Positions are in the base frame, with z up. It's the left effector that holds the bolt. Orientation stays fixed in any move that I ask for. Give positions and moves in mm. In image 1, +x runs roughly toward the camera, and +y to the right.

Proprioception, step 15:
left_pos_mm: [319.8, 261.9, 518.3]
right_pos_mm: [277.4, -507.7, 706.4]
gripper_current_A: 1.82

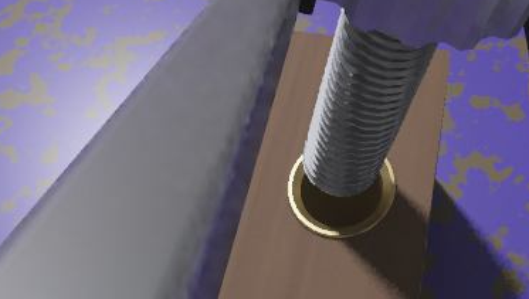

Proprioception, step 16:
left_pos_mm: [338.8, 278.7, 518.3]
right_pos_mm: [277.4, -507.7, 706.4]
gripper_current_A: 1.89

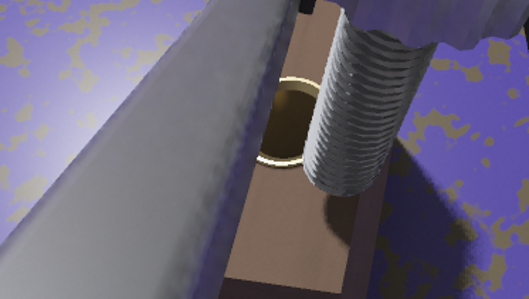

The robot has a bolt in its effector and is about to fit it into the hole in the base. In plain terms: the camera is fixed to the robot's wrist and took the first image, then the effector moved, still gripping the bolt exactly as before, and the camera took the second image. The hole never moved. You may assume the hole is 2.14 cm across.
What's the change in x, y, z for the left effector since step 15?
[19.0, 16.8, 0.0]
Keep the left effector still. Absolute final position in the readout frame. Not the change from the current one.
[338.8, 278.7, 518.3]
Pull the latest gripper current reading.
1.89 A
